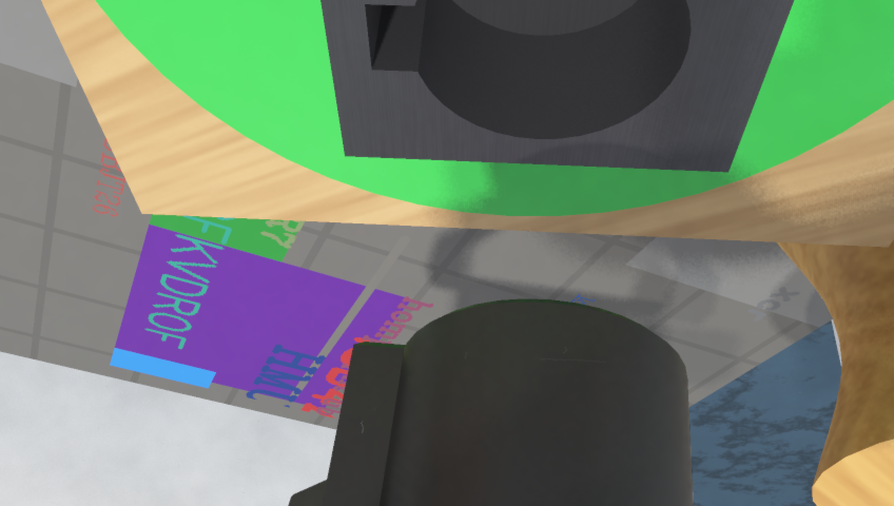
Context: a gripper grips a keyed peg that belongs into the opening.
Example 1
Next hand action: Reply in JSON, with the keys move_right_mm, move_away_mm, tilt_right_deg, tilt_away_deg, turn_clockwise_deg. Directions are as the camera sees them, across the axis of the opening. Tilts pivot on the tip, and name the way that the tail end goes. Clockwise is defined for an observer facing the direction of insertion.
{"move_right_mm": 0.8, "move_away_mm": -18.3, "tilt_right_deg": 3, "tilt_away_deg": 0, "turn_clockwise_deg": 1}
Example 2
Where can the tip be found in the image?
[541, 369]
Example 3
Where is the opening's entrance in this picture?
[547, 44]
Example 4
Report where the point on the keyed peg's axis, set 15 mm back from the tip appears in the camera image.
[535, 477]
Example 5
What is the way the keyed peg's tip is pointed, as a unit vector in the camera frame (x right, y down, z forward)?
[0.11, -0.81, 0.57]
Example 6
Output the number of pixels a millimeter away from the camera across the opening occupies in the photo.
5.3
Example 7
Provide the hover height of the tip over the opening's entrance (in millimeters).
43.0 mm
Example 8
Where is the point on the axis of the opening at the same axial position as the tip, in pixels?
[548, 295]
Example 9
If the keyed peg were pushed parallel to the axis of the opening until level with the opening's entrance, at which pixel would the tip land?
[542, 132]
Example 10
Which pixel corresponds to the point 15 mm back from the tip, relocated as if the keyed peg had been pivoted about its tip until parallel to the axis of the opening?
[541, 477]
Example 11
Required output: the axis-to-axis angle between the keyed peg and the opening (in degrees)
2.8°
